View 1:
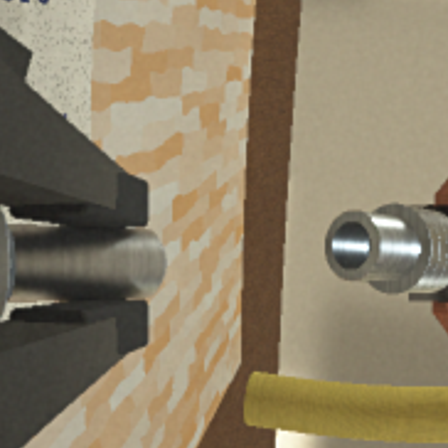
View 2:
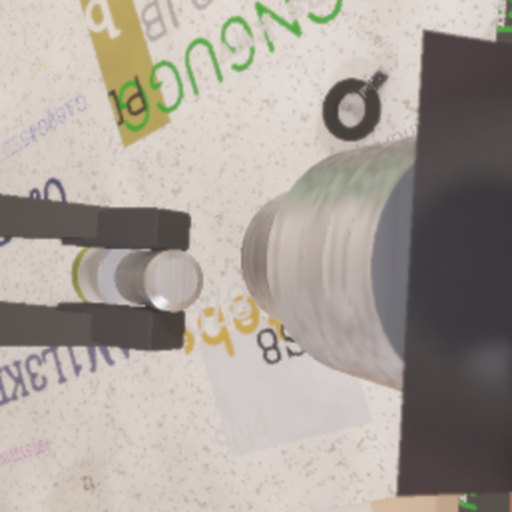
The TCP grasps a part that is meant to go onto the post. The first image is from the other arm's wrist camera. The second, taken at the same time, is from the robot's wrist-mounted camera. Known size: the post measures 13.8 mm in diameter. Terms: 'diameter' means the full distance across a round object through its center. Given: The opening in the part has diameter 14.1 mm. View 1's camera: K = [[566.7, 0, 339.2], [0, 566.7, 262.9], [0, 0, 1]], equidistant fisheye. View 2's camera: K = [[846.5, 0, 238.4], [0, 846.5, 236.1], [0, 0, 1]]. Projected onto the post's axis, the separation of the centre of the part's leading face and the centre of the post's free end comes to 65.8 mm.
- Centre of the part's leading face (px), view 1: (350, 245)
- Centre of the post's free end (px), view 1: (153, 263)
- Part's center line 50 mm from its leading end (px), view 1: (437, 252)
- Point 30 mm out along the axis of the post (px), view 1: (259, 263)
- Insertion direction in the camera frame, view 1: [-0.62, 0.00, -0.78]
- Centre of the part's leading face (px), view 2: (304, 257)
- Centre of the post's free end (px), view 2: (176, 280)
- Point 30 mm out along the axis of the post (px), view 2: (222, 285)
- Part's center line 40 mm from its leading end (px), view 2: (462, 266)
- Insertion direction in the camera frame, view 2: [-0.35, 0.02, 0.94]
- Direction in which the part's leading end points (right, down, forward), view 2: [-0.34, 0.00, 0.94]
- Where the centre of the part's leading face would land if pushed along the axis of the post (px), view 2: (178, 257)
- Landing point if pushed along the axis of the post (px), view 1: (153, 238)
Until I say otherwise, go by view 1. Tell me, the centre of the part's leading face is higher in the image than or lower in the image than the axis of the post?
Higher
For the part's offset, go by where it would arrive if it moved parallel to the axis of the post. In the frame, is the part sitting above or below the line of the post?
Above
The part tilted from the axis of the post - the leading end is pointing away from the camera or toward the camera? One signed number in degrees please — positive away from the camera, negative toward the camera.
0.9
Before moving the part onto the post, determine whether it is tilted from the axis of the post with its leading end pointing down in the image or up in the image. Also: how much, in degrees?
Up, 1.2°
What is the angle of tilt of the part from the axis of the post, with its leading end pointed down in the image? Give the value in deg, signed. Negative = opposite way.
-1.2
